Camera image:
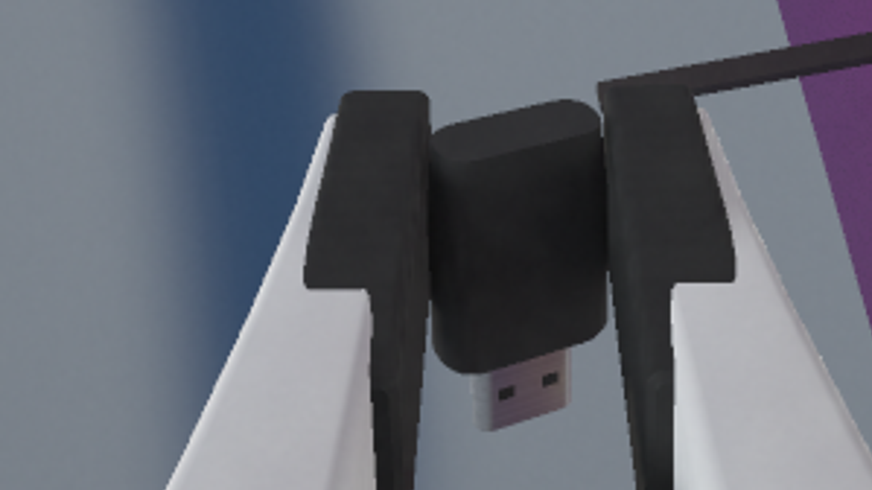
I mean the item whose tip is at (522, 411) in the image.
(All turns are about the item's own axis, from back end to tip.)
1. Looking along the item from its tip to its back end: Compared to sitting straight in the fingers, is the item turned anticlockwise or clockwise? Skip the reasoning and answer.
Clockwise
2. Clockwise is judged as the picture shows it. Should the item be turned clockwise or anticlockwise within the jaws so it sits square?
Clockwise
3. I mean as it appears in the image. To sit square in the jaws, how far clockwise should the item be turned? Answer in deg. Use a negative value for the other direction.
23
